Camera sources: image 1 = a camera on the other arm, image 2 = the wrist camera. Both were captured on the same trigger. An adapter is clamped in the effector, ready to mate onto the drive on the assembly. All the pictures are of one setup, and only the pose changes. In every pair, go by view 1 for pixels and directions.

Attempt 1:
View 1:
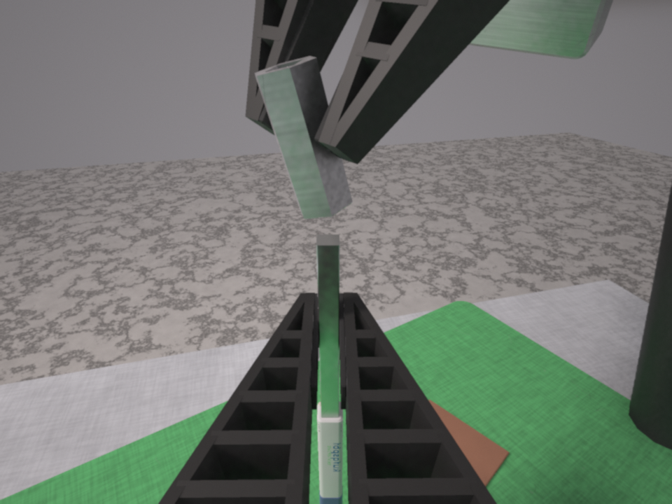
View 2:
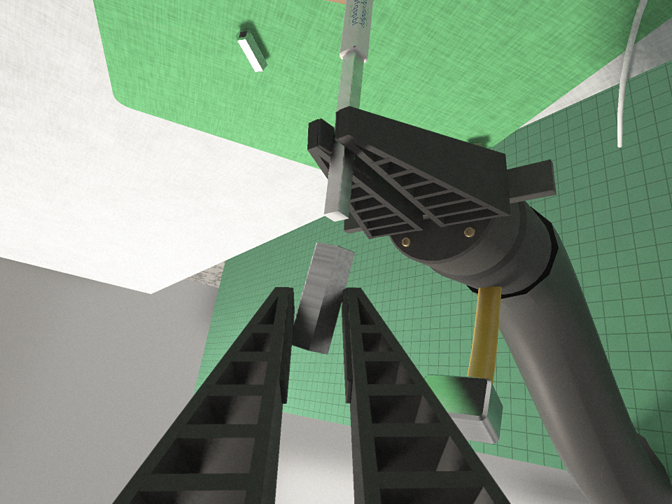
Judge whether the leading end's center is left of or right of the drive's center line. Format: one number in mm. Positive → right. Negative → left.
-0.6

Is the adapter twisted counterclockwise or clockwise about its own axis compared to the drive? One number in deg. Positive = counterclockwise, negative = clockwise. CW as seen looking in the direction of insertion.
-16

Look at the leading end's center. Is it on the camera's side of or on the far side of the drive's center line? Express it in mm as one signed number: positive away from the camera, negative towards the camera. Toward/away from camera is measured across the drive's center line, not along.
-1.9

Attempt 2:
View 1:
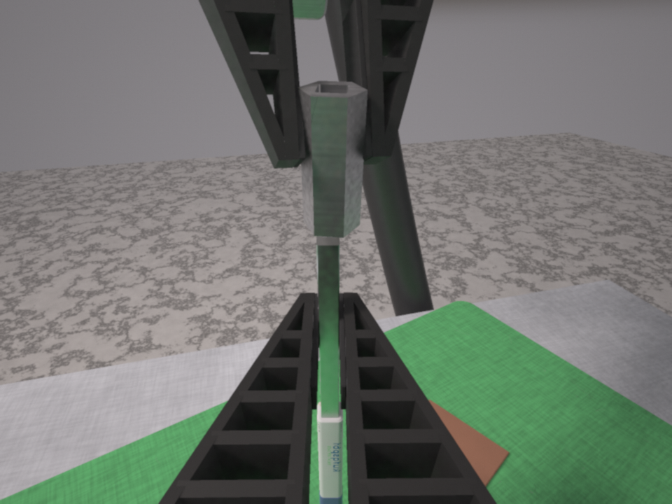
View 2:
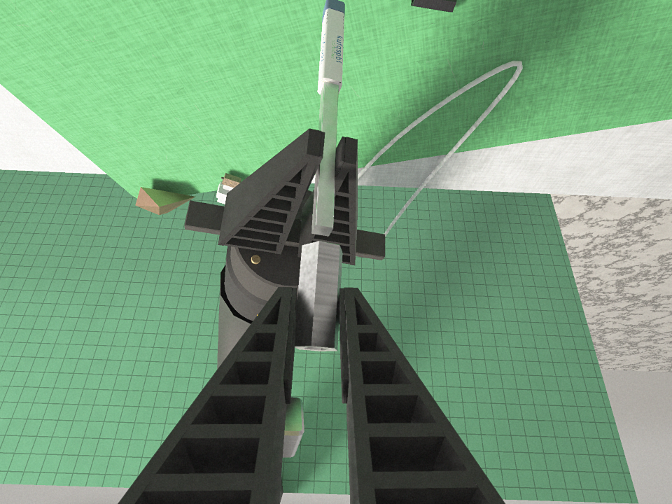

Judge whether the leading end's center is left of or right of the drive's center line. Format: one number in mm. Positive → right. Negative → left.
1.0

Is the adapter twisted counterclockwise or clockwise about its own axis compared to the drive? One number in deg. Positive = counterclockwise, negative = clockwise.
-6

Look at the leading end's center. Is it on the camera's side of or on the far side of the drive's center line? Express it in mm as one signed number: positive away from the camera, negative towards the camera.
-2.1

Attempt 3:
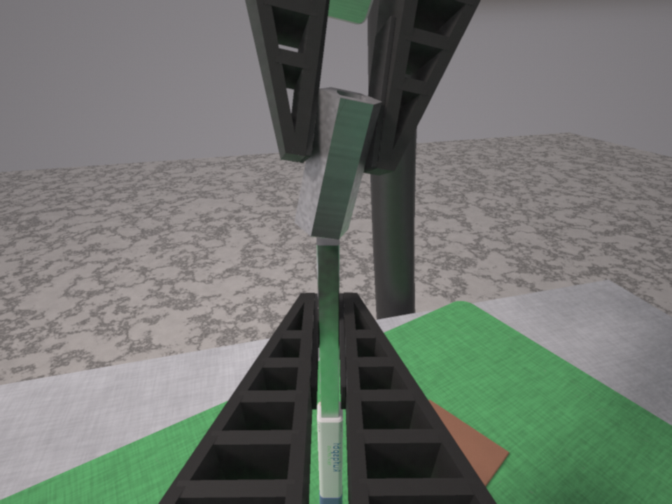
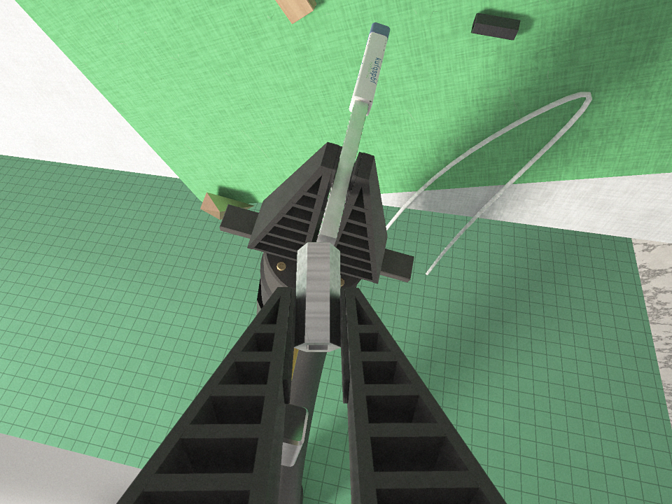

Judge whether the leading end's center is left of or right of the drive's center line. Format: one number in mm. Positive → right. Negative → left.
-1.7

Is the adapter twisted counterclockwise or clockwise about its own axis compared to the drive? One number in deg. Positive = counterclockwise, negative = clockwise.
9

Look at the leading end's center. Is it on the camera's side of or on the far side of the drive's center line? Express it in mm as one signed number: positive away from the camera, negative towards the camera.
-0.6
